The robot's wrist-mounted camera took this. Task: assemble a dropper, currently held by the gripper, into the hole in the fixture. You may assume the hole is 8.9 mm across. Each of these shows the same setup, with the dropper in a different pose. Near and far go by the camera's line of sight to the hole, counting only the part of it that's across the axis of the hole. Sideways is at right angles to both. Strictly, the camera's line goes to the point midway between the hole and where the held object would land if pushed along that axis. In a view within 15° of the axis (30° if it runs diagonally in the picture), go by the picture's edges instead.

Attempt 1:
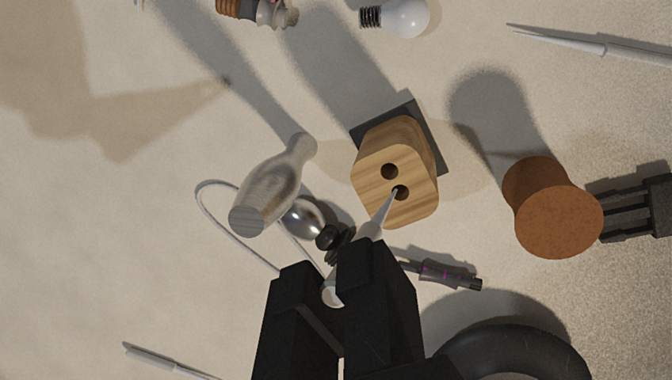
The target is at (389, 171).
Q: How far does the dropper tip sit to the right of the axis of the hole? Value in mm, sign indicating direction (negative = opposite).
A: 4
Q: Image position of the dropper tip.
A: (396, 189)

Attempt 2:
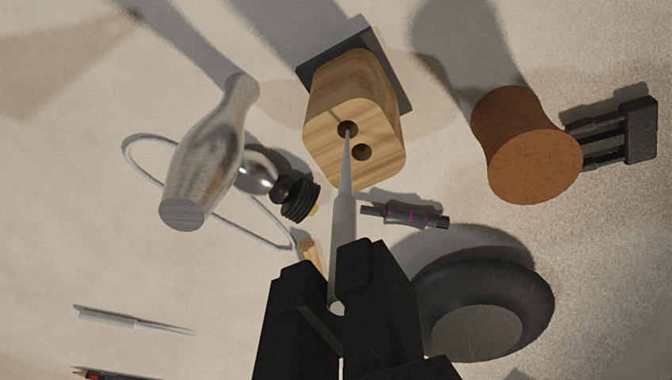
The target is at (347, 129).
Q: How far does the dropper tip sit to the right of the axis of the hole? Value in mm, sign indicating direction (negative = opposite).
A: 0
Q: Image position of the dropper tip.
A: (347, 130)

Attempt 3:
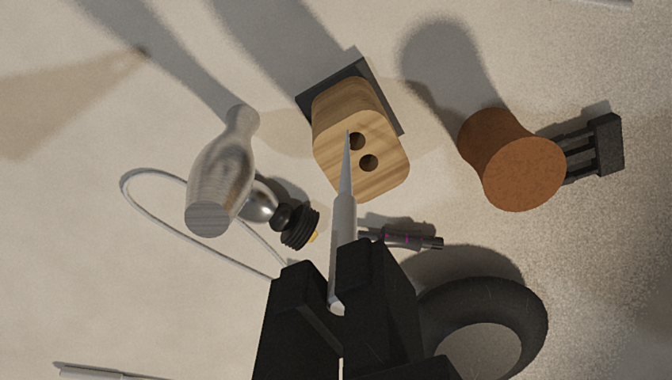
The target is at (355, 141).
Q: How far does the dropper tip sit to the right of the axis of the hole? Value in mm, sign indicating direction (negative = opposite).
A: -2
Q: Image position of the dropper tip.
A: (347, 130)

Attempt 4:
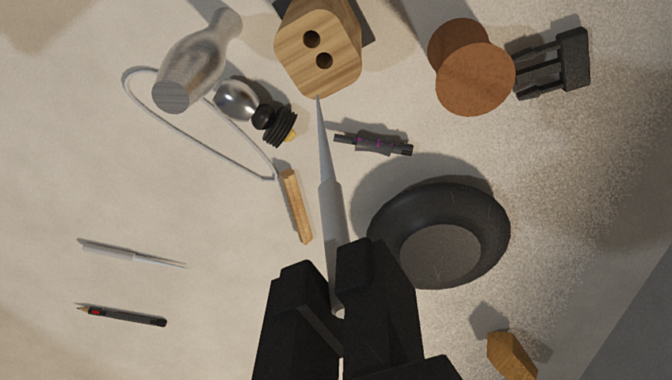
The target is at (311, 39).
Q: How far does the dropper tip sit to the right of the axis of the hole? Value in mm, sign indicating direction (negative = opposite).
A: 7
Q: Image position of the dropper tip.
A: (317, 95)

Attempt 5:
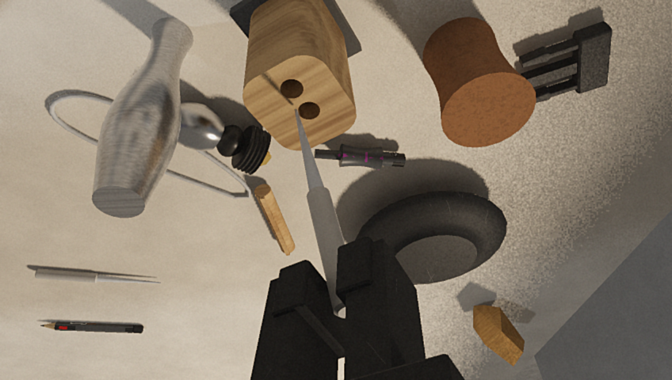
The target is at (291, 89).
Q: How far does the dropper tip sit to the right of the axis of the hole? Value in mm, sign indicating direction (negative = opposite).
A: 1
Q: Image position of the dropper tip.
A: (295, 109)

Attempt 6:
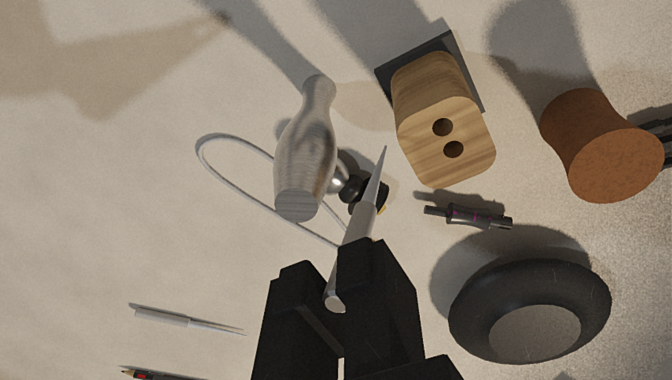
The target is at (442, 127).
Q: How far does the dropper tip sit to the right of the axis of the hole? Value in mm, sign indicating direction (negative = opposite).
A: -24
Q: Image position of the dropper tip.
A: (385, 146)

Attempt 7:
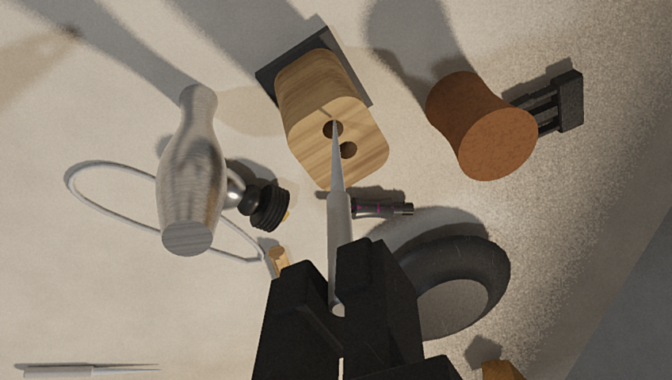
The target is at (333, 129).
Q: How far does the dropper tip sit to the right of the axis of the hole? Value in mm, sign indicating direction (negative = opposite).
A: 2
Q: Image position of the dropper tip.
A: (334, 121)

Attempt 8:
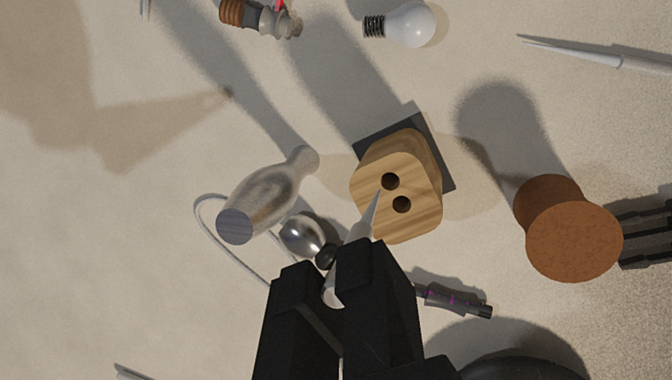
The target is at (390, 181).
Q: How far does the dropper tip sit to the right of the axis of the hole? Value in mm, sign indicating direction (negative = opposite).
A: -3
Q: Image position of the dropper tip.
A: (379, 189)
